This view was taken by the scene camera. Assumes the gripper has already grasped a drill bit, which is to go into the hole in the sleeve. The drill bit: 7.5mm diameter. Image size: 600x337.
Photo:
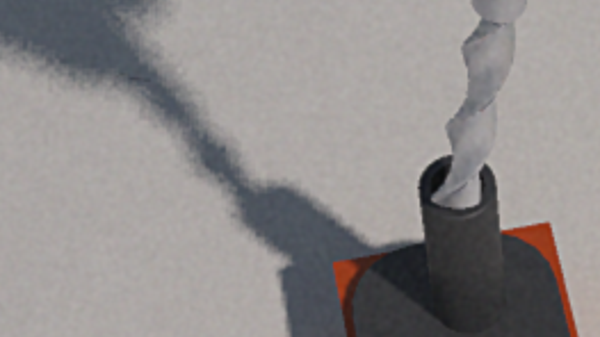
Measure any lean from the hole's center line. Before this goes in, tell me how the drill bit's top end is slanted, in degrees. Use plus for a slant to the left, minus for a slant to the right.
-10°
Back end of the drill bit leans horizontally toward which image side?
Right
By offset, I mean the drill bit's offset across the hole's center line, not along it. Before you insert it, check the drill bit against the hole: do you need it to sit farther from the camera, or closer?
Farther
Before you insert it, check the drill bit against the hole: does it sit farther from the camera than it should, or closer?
Closer
